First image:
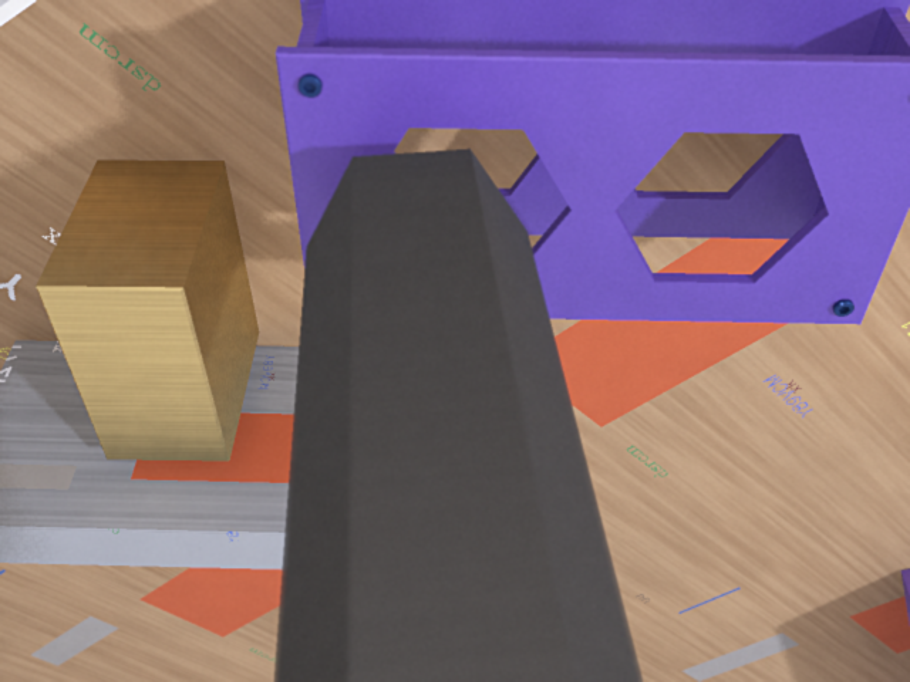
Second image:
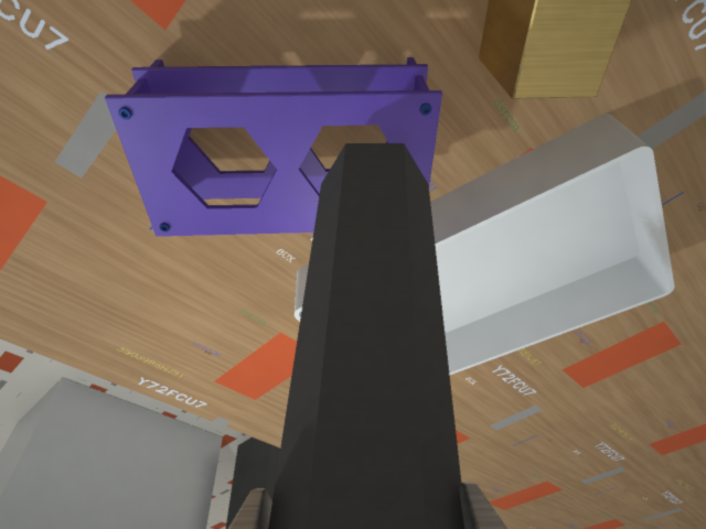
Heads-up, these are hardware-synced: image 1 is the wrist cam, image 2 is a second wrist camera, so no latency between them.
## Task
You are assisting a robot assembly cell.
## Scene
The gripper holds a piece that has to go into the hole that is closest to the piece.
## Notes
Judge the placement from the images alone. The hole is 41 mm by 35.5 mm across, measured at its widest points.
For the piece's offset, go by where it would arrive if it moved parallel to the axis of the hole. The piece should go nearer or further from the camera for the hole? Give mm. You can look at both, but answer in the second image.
Nearer, 1.9 mm.
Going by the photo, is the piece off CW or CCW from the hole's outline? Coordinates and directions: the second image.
It's off 2° CCW.
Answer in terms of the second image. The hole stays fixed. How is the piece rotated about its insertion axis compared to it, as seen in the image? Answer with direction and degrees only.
counterclockwise 2 degrees
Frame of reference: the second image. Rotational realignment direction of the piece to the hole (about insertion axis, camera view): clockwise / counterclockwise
clockwise
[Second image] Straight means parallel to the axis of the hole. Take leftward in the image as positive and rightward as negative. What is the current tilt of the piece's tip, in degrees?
-6°
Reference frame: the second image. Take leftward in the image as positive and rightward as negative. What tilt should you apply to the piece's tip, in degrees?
6°
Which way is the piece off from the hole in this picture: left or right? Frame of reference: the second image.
right
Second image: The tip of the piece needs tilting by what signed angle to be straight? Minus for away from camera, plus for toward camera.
-5°
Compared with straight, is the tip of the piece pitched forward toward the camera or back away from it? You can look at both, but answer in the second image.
The tip is pitched forward toward the camera.
